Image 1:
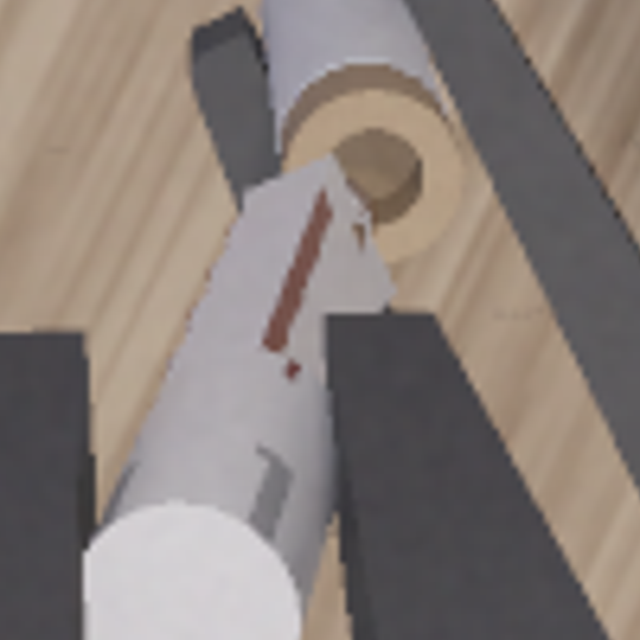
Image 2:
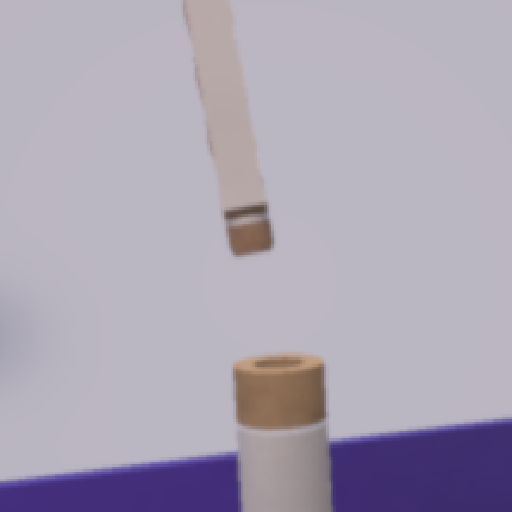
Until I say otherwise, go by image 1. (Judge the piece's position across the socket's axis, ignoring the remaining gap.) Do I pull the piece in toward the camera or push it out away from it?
Push it out away from the camera, 2.2 mm.

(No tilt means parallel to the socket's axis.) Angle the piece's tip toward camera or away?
toward

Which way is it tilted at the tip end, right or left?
right

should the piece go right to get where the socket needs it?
yes

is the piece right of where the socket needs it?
no

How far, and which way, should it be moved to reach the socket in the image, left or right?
2.8 mm right
